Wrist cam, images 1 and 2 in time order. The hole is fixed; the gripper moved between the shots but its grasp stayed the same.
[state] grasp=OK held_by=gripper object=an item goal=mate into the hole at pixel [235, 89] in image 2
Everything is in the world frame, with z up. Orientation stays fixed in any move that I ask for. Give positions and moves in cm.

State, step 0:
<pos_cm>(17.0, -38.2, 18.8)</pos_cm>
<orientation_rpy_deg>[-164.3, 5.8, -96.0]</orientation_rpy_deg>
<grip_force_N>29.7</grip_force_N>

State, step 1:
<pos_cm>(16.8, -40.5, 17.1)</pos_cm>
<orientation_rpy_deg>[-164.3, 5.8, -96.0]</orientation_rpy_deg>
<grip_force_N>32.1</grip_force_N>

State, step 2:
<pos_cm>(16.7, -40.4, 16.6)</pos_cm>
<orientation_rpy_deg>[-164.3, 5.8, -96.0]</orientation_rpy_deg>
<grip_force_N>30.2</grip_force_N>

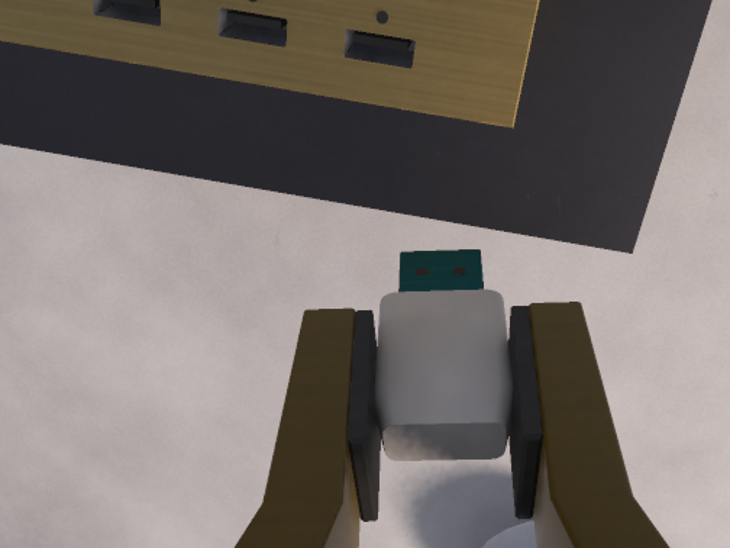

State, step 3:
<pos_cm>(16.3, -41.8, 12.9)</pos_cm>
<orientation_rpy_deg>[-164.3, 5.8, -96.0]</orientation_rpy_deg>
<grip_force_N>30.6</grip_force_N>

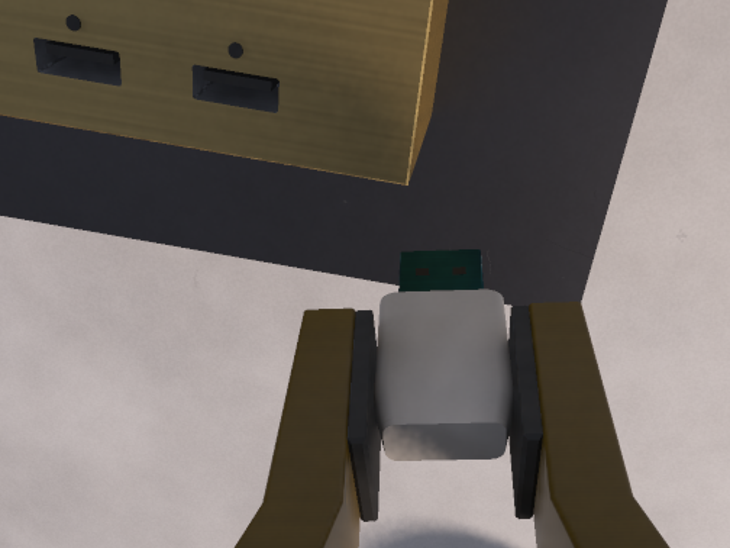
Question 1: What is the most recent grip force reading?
30.6 N

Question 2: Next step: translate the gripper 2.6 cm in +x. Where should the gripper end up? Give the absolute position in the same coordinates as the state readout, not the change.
(18.9, -41.8, 12.9)
